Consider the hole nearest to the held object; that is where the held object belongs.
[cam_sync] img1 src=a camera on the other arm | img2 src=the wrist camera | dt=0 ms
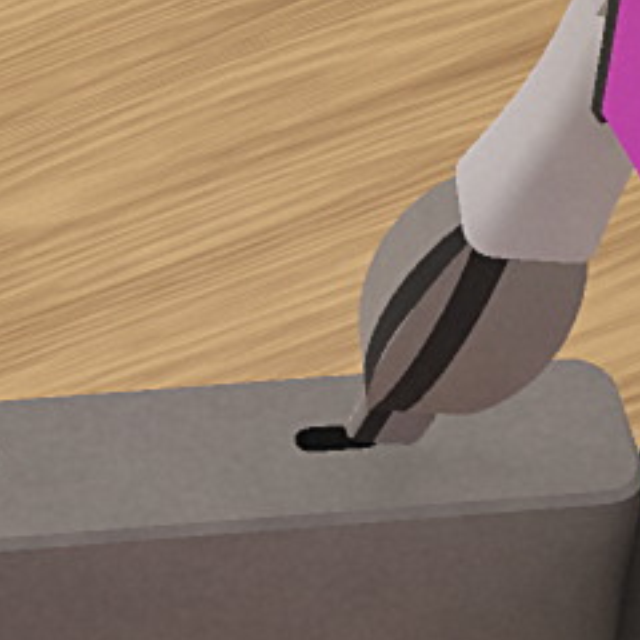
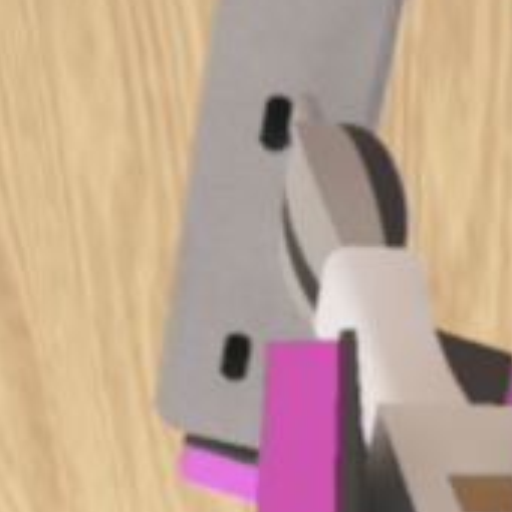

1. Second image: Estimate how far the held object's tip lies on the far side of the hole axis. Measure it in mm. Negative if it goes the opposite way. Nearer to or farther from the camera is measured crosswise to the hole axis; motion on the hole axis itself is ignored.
-2
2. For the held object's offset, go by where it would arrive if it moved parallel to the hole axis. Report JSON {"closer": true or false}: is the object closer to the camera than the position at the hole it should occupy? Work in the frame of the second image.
{"closer": true}
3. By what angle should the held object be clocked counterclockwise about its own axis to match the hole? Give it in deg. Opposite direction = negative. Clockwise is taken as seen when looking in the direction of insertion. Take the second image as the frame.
0.0
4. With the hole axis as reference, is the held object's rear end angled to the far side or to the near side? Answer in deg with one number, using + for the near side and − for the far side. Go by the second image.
14.0
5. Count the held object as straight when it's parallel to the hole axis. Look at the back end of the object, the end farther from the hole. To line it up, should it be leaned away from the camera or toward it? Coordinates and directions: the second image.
Away
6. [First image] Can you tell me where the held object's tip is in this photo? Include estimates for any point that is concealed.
x=382, y=431
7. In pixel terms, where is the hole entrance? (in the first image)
x=337, y=437
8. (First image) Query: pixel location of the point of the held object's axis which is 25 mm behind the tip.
x=536, y=192
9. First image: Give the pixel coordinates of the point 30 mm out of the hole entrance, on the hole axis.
x=358, y=7
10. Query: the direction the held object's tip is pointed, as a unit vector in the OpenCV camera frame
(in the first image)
[-0.22, 0.46, 0.86]
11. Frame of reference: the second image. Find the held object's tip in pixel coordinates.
x=302, y=120
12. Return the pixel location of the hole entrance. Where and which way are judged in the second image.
x=277, y=123
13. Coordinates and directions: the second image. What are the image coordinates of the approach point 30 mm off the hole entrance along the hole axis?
x=189, y=410
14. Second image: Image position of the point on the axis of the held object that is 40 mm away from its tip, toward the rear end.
x=423, y=443
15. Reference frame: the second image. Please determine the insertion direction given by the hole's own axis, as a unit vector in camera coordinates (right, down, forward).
[0.13, -0.66, 0.74]
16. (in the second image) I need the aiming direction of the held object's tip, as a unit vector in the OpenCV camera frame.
[-0.22, -0.53, 0.82]
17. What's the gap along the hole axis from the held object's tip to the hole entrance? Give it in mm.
2 mm
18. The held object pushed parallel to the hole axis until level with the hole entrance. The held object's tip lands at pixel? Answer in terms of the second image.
x=306, y=103
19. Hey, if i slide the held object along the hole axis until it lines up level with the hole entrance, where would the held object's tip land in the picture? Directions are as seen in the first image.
x=381, y=456
